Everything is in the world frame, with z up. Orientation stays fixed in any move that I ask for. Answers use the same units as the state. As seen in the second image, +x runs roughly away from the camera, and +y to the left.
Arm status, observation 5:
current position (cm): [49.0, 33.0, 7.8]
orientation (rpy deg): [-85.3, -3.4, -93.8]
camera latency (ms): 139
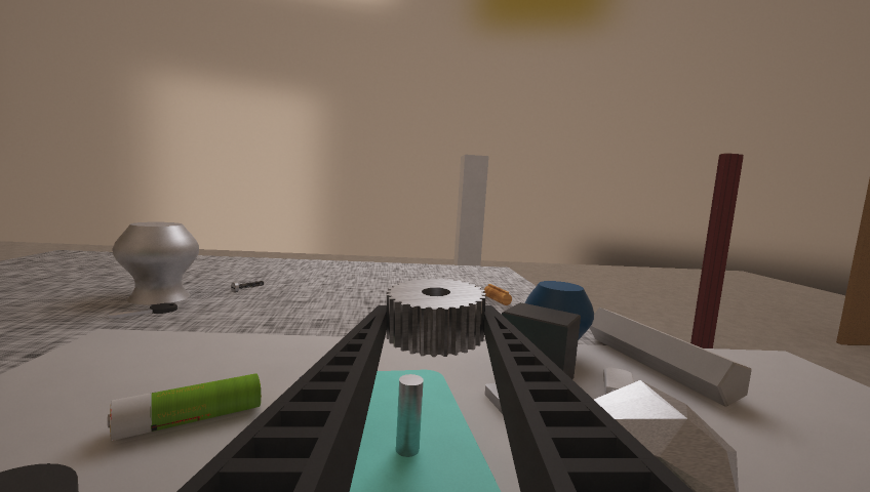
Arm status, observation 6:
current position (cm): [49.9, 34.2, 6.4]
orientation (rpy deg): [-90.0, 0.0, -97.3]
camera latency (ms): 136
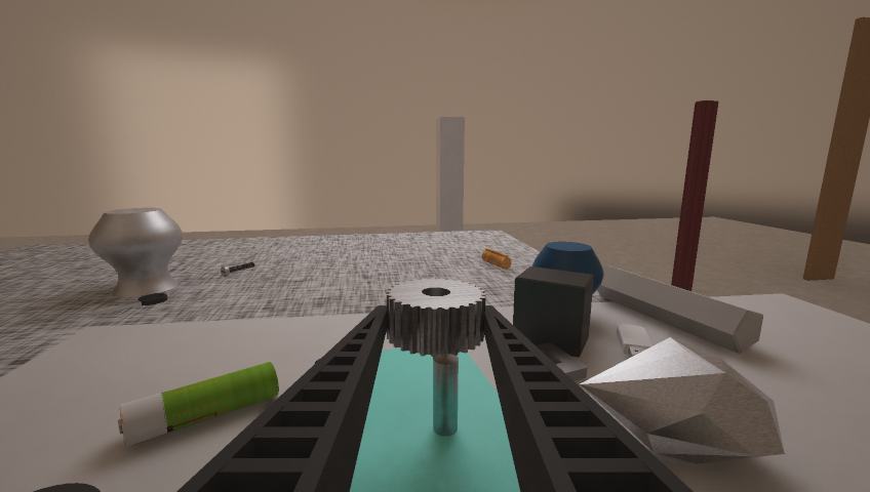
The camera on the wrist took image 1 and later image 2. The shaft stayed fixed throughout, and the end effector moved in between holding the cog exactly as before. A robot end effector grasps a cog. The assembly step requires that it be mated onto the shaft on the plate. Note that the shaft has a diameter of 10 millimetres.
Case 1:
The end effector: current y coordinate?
34.2
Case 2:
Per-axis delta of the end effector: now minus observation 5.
[0.9, 1.2, -1.4]
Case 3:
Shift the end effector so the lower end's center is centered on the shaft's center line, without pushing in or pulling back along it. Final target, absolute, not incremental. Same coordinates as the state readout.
[49.8, 33.8, 6.4]
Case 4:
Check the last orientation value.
[-90.0, 0.0, -97.3]
